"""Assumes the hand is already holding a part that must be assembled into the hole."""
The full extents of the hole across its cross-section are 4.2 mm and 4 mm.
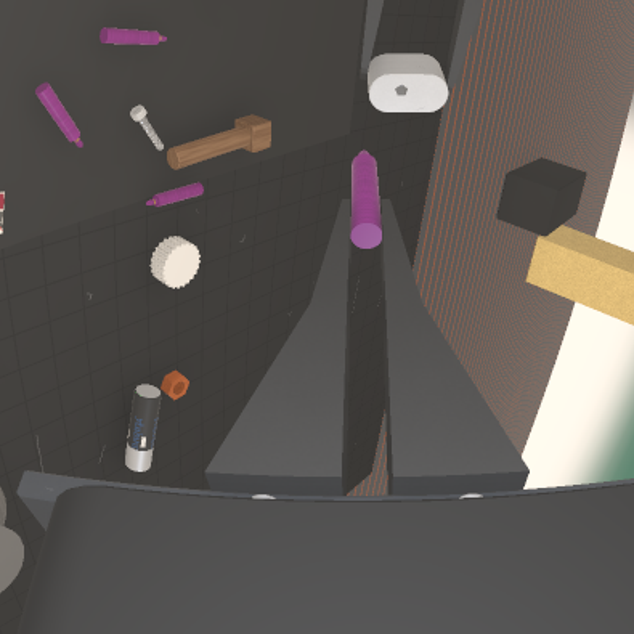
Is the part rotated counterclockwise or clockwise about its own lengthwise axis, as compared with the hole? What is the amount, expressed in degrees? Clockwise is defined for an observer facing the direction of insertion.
Unclear from this view: probably between 7° clockwise and 31° counterclockwise. A closer look or another angle would help.
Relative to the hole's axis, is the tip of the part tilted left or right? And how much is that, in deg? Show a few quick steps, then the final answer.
Tip at (363, 152)
30 mm back along its center line: (365, 203)
If it were straight, that would be at (366, 202)
The difference has a component of 1.5 px left
At about 3.4 px/mm, that's 1.5 / 3.4 = 0.4 mm
Its tail end leans asin(0.4 / 30) = 1° that way, so its tip points right
Answer: Right, 1°
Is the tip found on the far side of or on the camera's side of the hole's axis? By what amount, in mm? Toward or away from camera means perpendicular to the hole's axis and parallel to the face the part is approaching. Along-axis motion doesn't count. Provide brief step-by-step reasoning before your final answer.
Tip at (363, 152), hole at (401, 90)
Gap along the axis ≈ 4.8 mm
Pushed straight in, it lands at (363, 145)
Its miss has a component of 49.8 px away from the camera
Scale that way ≈ 2.68 px/mm
Offset = 49.8 / 2.68 = 18.6 mm
Answer: Far side, 18.6 mm
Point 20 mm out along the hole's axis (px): (406, 117)
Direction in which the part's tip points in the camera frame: [-0.04, -0.57, 0.82]
